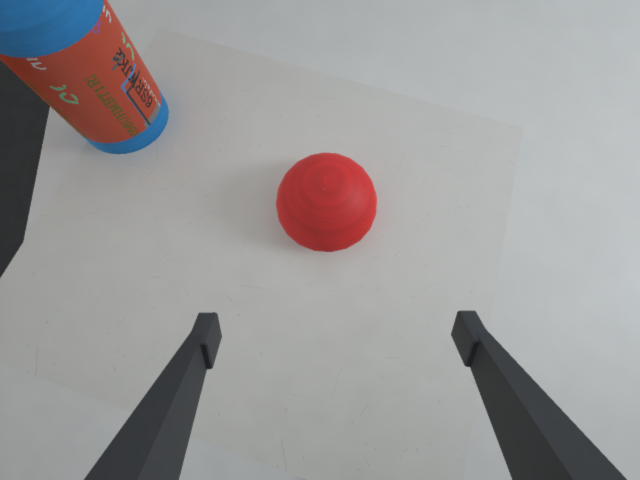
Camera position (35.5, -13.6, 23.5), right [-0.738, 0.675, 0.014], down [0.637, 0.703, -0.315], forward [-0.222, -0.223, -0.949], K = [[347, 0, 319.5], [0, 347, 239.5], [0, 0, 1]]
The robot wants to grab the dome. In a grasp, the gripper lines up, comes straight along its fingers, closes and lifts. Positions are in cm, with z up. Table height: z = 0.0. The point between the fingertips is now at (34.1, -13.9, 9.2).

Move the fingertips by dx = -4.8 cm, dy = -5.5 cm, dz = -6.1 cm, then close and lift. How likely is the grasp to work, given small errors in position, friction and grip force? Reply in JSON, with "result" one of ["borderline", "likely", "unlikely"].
{"result": "unlikely"}
